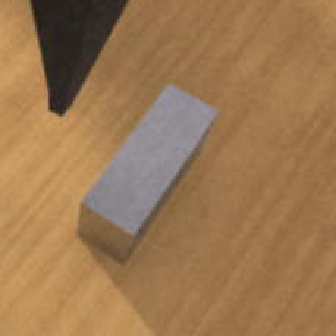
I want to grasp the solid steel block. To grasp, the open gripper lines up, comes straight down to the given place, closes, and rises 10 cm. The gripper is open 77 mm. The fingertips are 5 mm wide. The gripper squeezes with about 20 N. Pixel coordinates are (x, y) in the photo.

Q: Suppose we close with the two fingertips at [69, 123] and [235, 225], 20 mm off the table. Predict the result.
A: It's held firmly, and lifts cleanly.
